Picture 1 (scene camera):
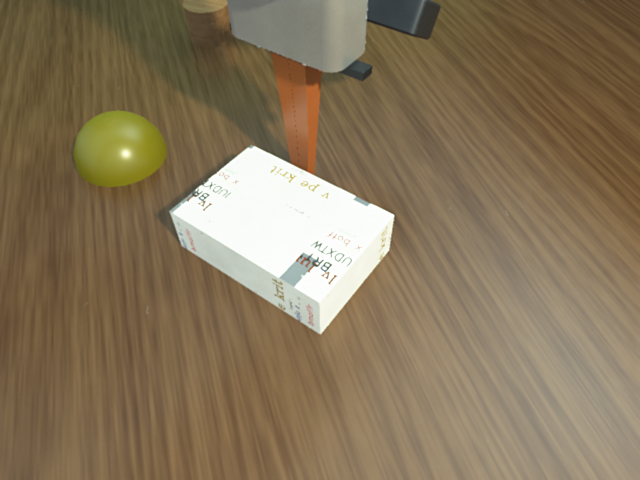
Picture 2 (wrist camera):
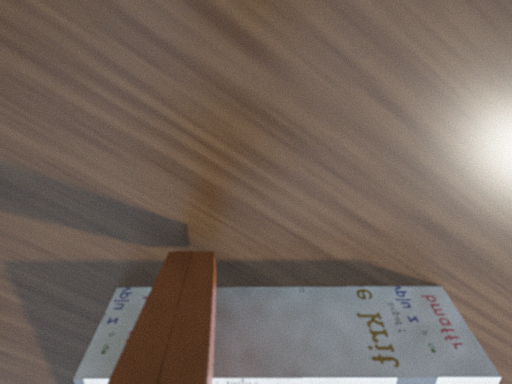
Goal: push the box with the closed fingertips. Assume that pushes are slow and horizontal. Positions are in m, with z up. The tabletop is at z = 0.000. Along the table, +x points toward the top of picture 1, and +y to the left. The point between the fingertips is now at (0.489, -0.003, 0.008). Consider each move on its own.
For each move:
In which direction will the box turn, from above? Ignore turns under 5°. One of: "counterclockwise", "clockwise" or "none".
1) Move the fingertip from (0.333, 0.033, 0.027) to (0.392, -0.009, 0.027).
counterclockwise
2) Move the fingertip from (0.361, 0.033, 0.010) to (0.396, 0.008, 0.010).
counterclockwise
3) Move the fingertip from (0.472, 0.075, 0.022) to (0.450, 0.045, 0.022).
none
